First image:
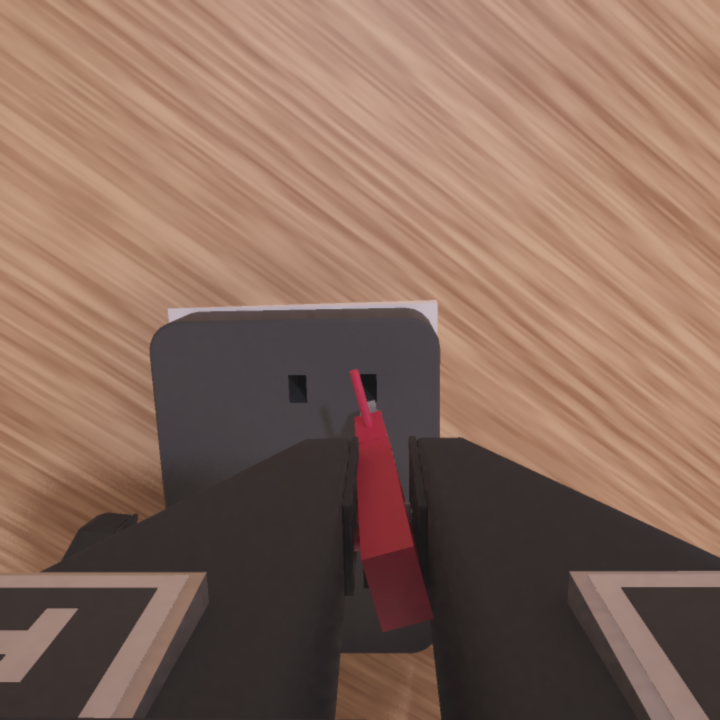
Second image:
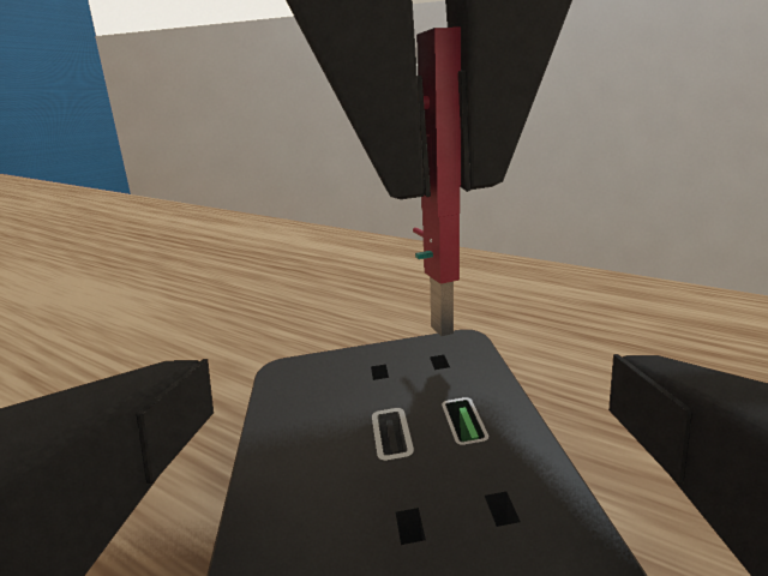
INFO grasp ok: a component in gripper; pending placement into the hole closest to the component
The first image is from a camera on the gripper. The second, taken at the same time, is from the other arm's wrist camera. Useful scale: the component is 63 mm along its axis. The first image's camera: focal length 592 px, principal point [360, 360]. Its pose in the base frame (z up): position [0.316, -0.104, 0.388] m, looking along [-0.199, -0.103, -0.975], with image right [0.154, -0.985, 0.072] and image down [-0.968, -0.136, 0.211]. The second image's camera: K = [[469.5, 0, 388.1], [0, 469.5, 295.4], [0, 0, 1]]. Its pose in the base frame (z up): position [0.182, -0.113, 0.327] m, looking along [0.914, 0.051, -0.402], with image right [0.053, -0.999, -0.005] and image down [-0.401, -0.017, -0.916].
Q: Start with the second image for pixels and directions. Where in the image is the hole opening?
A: [439, 362]
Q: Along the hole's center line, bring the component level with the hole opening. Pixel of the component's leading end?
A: [444, 367]
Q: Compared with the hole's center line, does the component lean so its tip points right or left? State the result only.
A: Left
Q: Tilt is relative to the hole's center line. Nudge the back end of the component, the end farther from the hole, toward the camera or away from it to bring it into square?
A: Toward the camera
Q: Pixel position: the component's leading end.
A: [442, 330]
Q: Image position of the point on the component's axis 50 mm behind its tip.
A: [438, 104]
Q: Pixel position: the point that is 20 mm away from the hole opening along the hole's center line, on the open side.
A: [434, 290]
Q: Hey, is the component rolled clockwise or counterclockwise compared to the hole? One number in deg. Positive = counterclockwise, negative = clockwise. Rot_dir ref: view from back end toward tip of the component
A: 14.0
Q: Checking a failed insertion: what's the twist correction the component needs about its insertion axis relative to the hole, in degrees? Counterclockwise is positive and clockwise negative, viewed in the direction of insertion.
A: -14.0°
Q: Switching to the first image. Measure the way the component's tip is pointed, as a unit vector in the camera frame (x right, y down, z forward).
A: [-0.03, -0.18, 0.98]
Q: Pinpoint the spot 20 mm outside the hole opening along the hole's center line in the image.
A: [365, 416]
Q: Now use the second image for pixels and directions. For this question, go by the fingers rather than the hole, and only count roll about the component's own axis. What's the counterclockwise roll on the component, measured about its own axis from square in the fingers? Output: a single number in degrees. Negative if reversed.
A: 14.1
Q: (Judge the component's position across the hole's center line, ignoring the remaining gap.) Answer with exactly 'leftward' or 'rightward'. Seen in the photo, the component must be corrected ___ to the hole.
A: leftward
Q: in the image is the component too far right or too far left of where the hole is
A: too far right
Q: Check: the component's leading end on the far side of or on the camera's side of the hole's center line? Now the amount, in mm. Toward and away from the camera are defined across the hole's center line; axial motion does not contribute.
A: Camera's side, 2.6 mm
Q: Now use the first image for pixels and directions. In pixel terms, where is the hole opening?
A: [367, 388]
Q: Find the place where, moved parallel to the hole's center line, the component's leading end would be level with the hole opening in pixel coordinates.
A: [371, 400]
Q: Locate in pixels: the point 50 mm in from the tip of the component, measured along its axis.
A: [388, 529]
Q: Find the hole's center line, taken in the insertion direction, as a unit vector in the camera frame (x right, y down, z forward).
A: [0.03, -0.21, 0.98]
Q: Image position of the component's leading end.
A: [370, 414]
